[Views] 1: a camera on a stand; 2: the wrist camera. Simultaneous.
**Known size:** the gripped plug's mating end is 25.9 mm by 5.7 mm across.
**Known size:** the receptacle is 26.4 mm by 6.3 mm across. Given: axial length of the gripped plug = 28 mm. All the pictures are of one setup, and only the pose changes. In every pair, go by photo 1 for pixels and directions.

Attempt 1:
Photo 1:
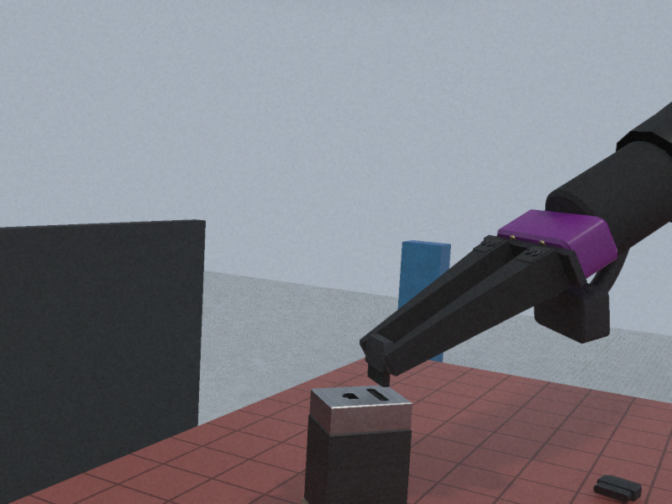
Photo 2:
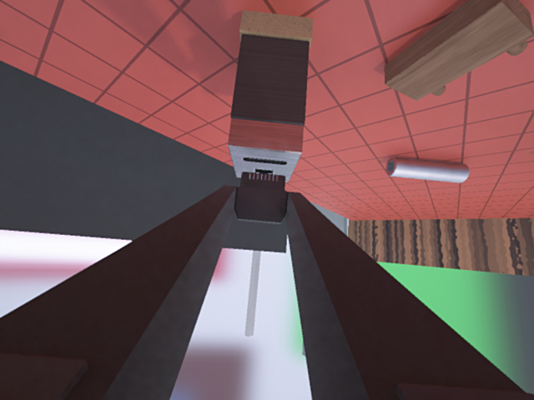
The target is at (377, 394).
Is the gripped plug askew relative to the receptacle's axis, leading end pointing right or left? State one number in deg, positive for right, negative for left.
0

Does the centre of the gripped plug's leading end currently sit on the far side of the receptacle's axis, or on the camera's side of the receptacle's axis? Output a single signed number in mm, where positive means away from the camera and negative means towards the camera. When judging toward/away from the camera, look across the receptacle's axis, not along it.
0.0

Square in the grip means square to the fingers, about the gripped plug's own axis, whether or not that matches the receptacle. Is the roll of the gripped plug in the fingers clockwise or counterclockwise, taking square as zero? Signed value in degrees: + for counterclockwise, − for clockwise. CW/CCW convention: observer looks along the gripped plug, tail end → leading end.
0

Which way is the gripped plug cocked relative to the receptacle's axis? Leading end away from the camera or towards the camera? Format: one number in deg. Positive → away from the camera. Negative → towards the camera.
0

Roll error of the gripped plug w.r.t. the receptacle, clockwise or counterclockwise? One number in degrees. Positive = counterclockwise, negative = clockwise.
0

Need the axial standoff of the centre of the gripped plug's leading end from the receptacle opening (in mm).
8.6 mm

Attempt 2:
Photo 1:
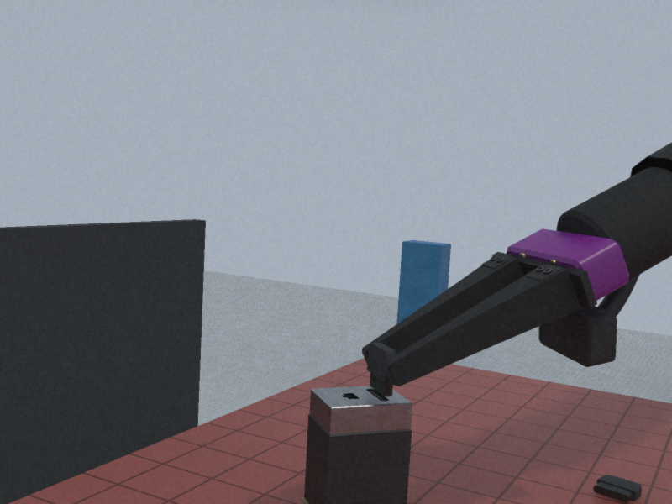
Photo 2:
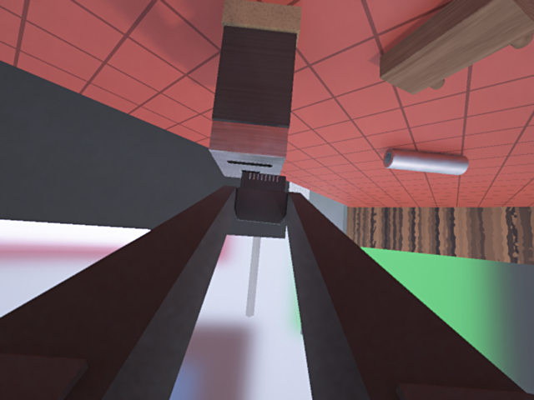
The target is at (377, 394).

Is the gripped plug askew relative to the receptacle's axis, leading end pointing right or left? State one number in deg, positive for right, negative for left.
0

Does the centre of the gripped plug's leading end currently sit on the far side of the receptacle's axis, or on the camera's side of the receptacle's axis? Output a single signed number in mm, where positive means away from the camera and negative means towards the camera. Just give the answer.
-8.8

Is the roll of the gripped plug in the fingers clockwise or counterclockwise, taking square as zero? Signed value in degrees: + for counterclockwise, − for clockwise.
0

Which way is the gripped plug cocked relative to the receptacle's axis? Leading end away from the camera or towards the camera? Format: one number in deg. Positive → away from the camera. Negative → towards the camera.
-1

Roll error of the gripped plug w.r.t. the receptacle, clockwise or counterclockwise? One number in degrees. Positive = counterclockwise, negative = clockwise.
0

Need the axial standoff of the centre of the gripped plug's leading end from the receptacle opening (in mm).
5.2 mm

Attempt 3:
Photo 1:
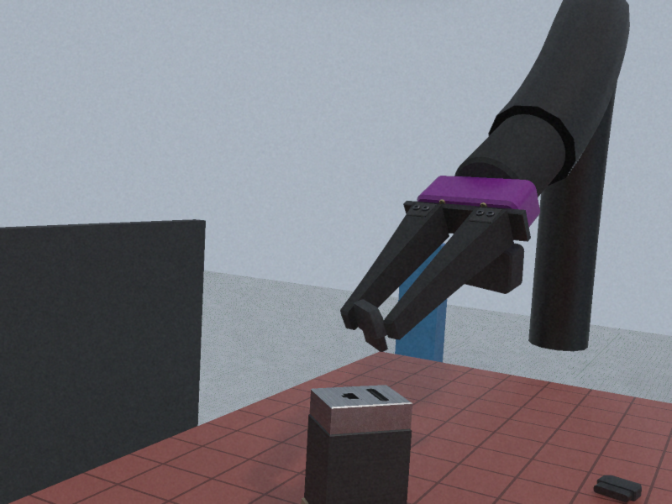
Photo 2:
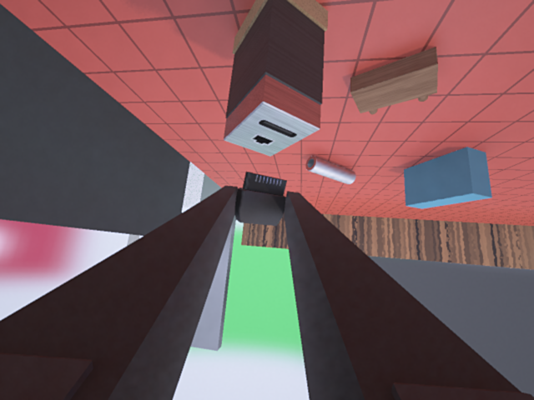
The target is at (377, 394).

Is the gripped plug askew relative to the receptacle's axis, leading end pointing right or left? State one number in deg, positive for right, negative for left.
18

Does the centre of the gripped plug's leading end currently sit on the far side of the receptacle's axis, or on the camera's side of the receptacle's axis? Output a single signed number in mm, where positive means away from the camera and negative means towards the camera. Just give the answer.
3.9

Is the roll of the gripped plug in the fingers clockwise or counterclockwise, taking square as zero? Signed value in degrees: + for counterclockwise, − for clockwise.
-28

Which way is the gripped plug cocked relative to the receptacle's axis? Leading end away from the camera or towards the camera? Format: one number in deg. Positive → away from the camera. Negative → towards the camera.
12

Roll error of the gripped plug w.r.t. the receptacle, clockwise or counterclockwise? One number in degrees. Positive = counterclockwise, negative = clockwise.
1

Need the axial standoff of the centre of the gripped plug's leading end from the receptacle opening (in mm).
30.8 mm

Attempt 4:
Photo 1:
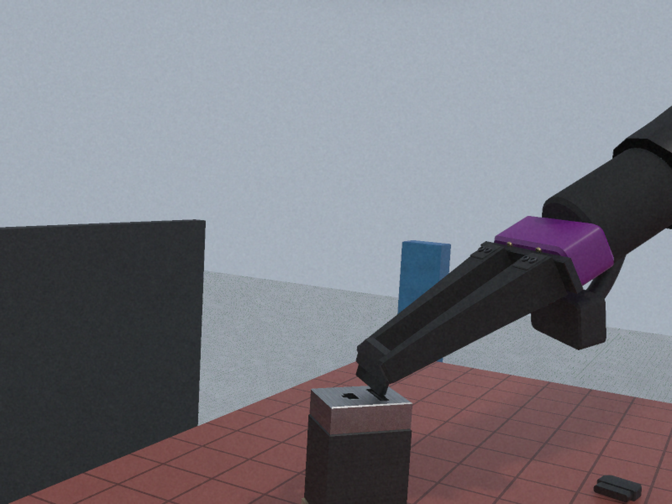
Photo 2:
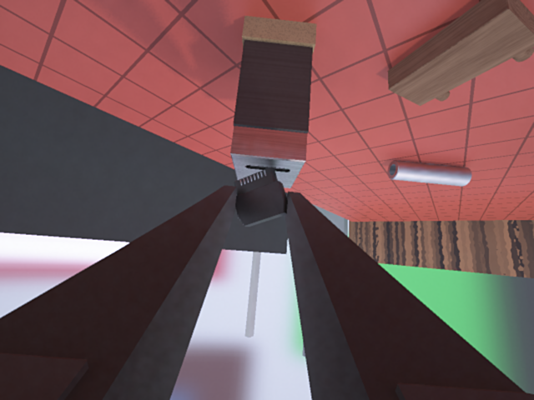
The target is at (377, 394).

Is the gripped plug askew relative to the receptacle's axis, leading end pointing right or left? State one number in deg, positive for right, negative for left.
-12

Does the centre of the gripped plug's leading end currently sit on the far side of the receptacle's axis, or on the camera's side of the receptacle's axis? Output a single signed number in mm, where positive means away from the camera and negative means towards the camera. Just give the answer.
6.5

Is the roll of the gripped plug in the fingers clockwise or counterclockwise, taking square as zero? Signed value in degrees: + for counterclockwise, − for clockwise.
24

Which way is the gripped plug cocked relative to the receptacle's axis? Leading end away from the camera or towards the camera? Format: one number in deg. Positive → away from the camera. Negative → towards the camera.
16

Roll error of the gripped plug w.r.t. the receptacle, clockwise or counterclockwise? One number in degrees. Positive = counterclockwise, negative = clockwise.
23

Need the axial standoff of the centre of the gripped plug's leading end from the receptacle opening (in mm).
4.5 mm

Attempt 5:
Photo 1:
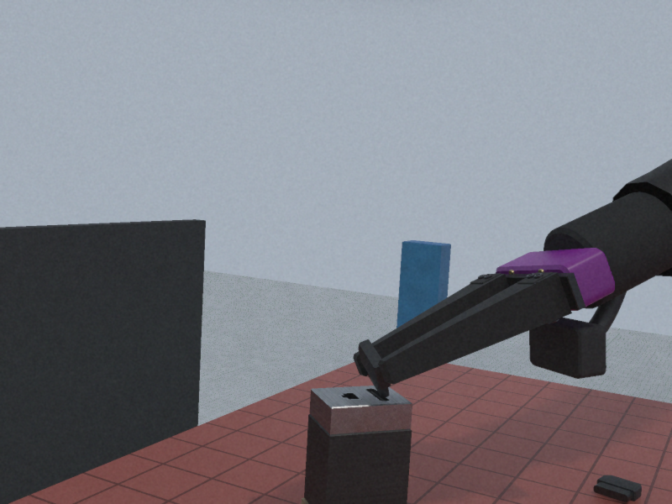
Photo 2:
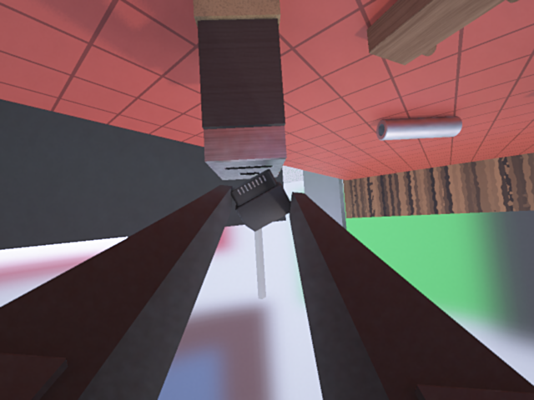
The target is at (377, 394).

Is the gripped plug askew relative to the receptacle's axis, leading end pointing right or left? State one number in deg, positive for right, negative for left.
11

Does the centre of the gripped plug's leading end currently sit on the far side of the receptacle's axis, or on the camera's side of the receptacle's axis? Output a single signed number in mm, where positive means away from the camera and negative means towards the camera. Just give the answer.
0.1

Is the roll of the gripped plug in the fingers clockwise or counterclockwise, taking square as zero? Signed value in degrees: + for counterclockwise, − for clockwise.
-11

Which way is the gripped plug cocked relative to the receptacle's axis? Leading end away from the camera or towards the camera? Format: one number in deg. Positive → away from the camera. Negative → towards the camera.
34

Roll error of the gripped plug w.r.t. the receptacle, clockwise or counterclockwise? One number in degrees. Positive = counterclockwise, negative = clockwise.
0

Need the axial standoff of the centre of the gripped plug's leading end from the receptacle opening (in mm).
7.2 mm
